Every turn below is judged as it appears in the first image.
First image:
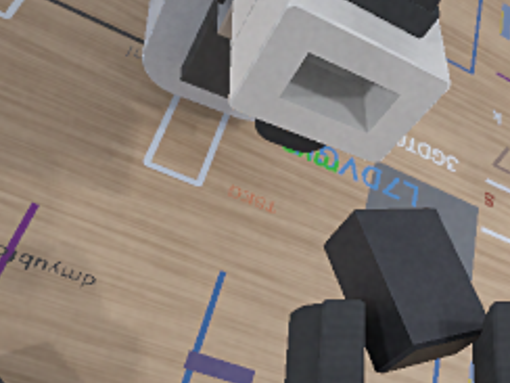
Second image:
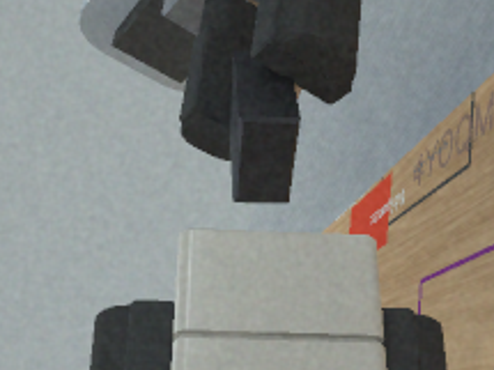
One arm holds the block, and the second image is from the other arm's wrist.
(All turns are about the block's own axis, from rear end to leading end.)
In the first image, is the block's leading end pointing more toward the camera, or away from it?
away
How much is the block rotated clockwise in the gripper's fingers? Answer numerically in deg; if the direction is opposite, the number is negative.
34
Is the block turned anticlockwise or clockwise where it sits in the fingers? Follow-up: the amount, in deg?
34 deg clockwise
